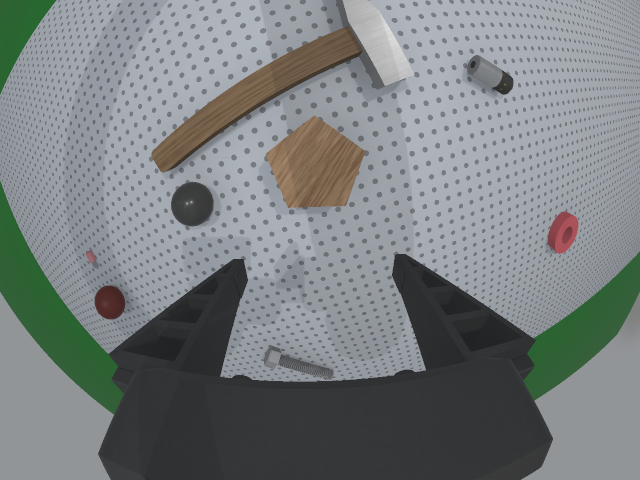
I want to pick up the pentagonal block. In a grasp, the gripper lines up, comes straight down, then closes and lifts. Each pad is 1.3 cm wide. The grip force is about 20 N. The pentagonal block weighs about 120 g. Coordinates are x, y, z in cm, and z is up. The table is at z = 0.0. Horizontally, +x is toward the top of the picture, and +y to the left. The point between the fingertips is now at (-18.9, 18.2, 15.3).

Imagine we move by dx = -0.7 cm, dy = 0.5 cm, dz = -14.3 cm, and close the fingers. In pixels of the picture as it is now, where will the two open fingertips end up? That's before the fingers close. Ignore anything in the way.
(276, 196) and (348, 194)

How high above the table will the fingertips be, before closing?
1.0 cm

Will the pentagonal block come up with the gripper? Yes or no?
Yes

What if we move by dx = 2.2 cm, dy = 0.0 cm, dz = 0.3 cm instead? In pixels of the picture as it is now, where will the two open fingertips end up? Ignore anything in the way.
(237, 233) and (401, 228)

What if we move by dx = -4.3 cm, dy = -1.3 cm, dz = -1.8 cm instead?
(282, 309) and (394, 304)

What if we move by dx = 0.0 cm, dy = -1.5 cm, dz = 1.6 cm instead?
(270, 290) and (431, 283)

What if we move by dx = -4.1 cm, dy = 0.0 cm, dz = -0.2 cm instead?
(258, 323) and (381, 319)
